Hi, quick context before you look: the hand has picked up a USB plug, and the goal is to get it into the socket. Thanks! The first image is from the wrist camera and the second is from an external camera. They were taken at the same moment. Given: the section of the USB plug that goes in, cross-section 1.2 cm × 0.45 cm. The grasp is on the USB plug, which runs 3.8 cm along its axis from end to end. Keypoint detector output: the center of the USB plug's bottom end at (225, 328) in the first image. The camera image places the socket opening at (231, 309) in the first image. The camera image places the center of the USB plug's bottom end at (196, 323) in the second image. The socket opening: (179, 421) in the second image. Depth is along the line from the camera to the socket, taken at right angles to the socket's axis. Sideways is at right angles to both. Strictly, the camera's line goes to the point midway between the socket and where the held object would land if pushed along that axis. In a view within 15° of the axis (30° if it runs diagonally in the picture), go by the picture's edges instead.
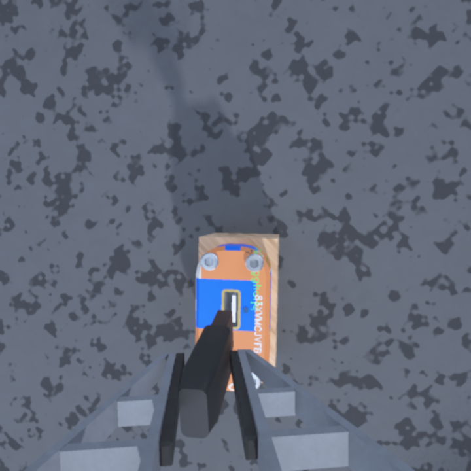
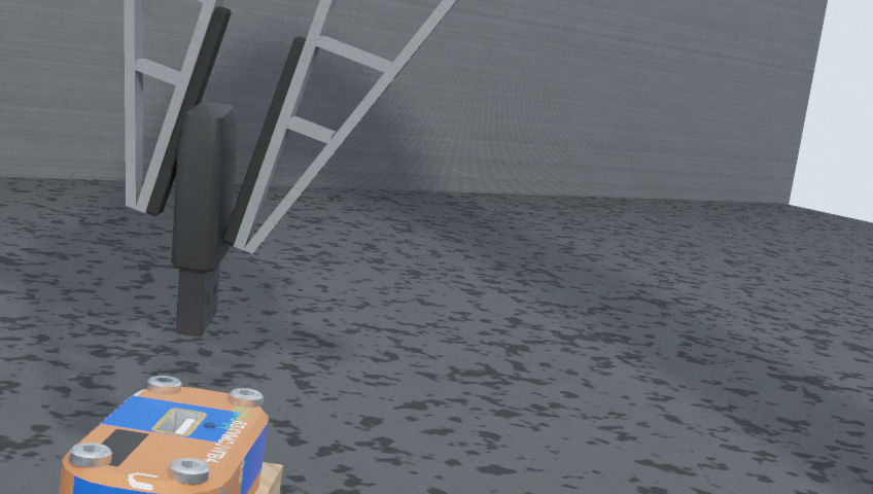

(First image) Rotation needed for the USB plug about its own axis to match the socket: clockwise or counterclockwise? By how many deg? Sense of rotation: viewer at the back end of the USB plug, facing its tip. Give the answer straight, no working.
Clockwise, 2°
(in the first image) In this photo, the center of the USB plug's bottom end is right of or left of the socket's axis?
Right
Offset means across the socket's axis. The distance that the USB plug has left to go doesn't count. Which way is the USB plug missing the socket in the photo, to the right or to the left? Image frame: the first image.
It's missing it to the right.
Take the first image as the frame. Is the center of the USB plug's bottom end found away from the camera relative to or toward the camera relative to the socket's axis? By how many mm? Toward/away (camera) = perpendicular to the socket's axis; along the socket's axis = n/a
Away, 0.3 mm
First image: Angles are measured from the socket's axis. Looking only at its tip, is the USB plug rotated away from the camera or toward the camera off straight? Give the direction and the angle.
Toward the camera, 8°
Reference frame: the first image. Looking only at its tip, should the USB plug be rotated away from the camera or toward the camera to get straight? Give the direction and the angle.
Away from the camera, 8°
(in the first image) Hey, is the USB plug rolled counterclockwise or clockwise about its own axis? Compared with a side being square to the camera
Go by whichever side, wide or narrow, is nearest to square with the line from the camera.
Counterclockwise
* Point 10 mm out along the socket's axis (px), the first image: (226, 317)
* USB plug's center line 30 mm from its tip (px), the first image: (202, 389)
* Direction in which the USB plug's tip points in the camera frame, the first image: [0.15, -0.21, 0.97]
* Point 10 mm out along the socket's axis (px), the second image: (186, 367)
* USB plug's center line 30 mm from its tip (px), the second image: (207, 155)
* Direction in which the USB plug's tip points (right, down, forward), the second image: [-0.12, 0.94, 0.31]
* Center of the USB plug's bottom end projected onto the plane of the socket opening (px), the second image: (184, 424)
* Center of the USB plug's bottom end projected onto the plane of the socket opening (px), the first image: (234, 312)
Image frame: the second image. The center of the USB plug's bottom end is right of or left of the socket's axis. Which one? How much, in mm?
Right, 0.9 mm
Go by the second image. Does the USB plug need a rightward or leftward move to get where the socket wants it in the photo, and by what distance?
Leftward, 0.9 mm
